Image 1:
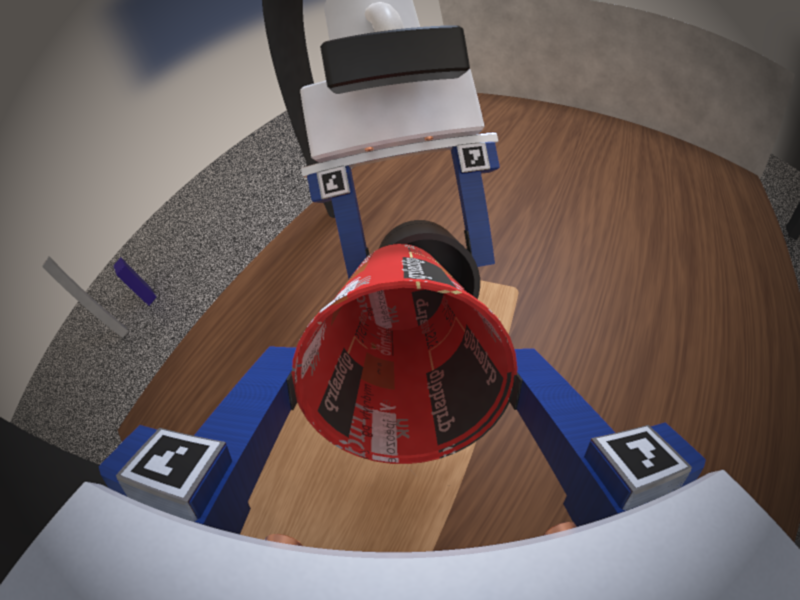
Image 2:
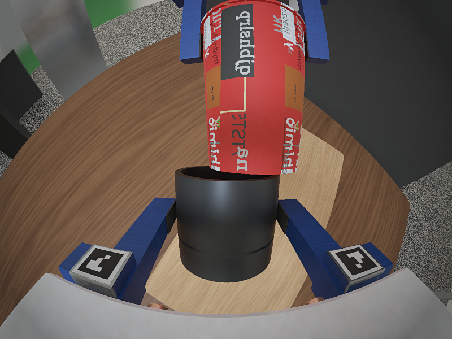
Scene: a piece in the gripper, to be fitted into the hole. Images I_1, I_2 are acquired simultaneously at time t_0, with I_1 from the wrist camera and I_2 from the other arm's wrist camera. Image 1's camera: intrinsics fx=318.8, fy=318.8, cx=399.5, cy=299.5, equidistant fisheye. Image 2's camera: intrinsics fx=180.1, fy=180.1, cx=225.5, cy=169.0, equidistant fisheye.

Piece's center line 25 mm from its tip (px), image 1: (400, 307)
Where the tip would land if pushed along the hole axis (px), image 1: (399, 287)
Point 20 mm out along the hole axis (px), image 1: (430, 301)
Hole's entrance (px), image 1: (426, 287)
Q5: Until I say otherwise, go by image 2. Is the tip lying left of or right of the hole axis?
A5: Right
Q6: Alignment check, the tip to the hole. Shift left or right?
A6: Left
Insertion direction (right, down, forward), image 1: [-0.02, -0.37, 0.93]
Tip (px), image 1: (399, 289)
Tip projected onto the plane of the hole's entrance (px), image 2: (252, 172)
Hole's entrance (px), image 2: (227, 171)
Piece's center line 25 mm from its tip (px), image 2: (254, 124)
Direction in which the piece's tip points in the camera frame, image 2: [-0.02, 0.99, 0.13]
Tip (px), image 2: (253, 167)
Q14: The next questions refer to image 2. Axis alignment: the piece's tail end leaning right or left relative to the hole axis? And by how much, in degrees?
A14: 0°
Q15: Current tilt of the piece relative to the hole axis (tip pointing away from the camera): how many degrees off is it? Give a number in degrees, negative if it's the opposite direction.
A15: 0
